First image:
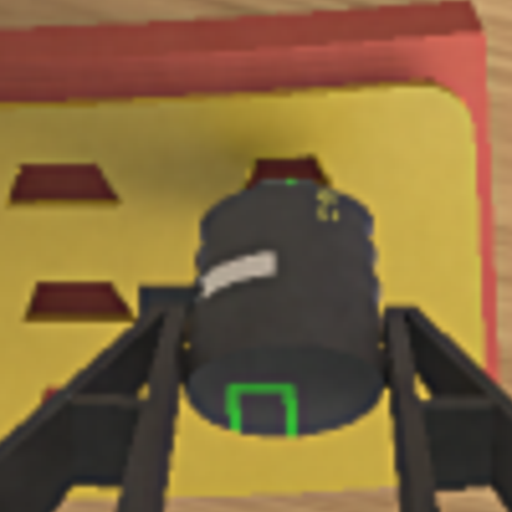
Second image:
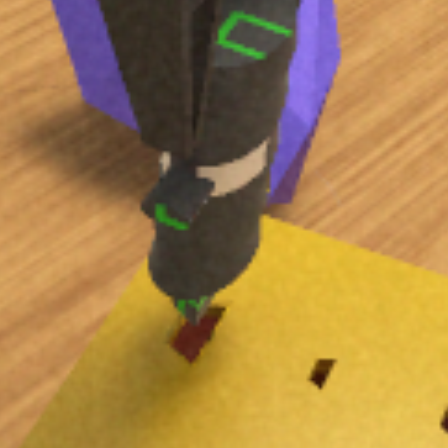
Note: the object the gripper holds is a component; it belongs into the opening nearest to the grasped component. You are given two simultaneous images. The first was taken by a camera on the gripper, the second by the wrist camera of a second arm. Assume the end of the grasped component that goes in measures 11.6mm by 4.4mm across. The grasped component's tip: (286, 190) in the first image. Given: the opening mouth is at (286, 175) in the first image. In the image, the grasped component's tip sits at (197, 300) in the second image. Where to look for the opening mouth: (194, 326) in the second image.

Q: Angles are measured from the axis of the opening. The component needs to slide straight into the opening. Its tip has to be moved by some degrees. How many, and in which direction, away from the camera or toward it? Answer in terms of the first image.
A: 3 degrees, away from the camera.
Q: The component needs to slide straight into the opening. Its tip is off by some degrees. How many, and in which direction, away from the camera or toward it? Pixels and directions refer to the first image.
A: 3 degrees, toward the camera.
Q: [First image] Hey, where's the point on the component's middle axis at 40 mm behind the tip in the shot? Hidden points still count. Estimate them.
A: (285, 353)
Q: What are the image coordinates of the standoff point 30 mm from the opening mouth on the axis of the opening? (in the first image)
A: (284, 275)
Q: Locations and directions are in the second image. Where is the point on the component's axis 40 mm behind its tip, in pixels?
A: (232, 69)
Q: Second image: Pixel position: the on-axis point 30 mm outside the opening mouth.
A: (209, 162)
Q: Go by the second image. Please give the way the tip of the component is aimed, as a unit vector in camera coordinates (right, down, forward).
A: [-0.13, 0.73, 0.67]
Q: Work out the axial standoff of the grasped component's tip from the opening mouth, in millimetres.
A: 5 mm
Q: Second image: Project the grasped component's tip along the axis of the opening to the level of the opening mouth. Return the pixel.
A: (195, 326)
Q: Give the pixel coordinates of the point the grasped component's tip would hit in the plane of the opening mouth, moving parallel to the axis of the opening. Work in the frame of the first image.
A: (287, 175)
